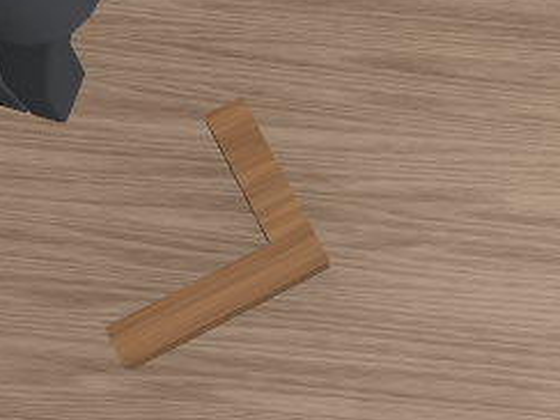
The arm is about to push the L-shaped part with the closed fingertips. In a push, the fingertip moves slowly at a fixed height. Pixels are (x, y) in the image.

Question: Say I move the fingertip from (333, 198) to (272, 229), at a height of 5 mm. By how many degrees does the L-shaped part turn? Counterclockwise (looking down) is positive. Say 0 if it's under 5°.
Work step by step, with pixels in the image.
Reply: In the image, it goes mostly left.
The center of mass is at (235, 246).
The push's line passes through the center of mass.
Pushing left, through the center of mass, slides it with almost no turn.
Answer: 0
